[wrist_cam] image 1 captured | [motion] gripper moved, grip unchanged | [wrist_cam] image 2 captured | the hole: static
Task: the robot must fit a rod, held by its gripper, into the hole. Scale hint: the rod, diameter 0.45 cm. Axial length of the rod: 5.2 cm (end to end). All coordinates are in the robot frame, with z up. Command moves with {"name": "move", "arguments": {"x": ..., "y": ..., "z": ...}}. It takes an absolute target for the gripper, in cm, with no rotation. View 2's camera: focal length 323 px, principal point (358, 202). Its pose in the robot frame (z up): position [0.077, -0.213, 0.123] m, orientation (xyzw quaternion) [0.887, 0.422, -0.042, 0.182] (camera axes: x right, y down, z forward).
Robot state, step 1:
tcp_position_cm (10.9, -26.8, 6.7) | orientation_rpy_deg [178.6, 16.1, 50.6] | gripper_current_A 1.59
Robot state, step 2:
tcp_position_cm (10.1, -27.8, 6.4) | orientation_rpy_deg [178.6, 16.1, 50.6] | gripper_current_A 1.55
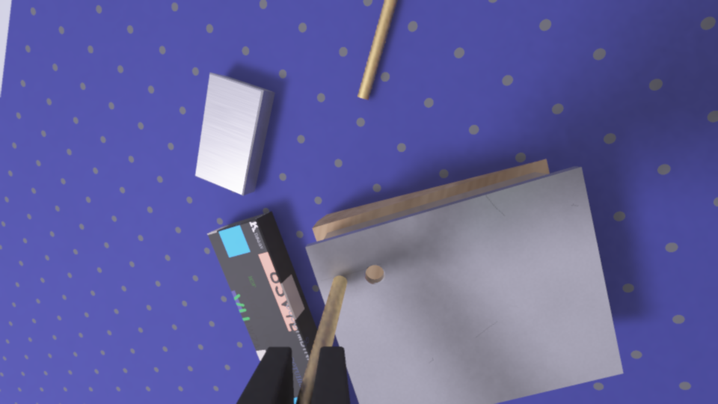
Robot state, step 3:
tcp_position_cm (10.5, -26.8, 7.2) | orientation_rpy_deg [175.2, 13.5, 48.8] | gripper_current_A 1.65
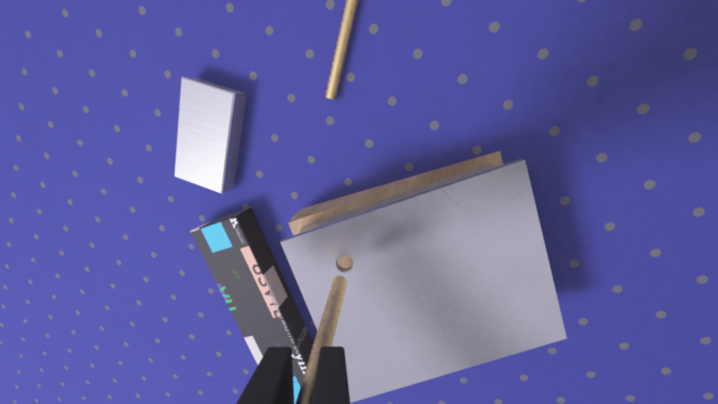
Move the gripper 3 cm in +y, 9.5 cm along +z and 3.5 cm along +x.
{"name": "move", "arguments": {"x": 14.0, "y": -23.8, "z": 16.7}}
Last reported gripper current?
1.65 A
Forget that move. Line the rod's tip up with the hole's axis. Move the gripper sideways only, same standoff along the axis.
{"name": "move", "arguments": {"x": 10.5, "y": -26.6, "z": 7.2}}
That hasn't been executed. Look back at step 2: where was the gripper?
(10.1, -27.8, 6.4)
